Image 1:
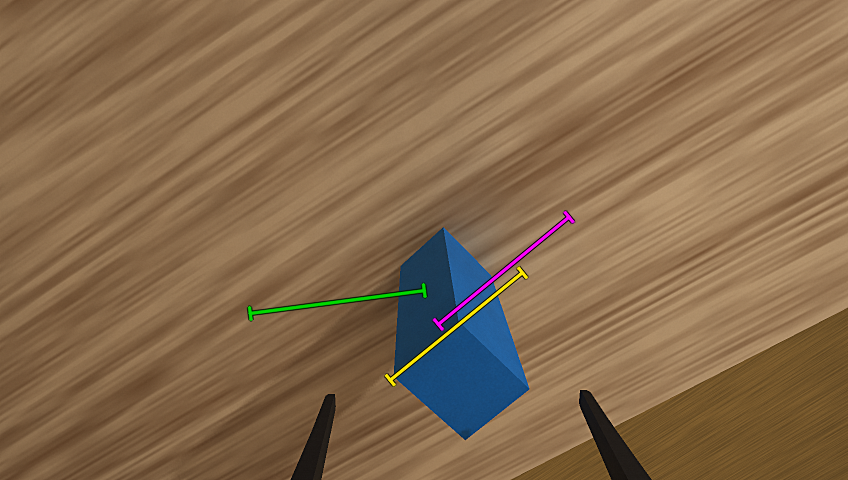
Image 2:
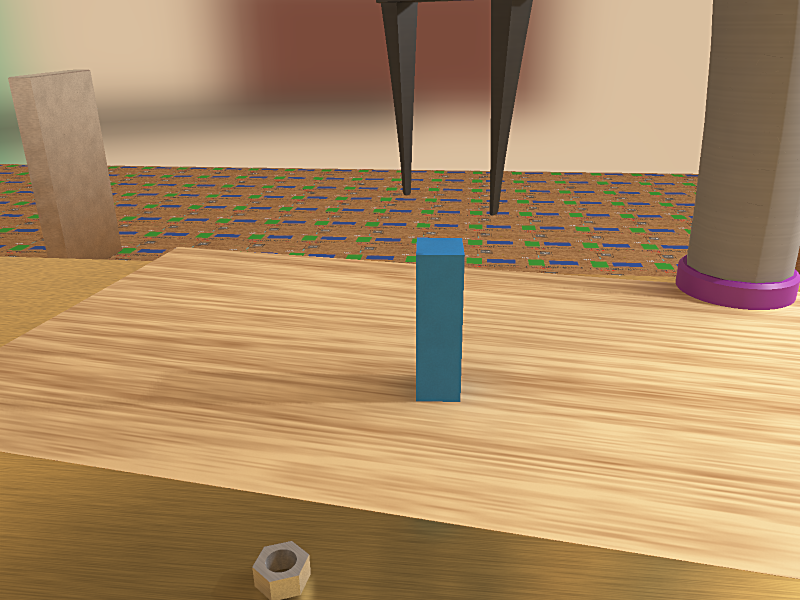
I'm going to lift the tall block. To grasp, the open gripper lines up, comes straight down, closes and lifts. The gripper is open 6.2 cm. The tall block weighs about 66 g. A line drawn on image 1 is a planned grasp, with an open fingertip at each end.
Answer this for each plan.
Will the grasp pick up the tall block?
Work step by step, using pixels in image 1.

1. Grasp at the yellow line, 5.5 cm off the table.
Open fingertips: (390, 380) and (522, 272)
Way in: clear.
The fingers overlap it by 3.5 cm from their tips.
Width at the pads: 2.5 cm
Once gripped, the pads press on it head-on.
Weight: about 66 g
Center of mass: (452, 315), 0.0 cm horizontally from the middle of where it's gripped
The pads can hold that.
Answer: Yes
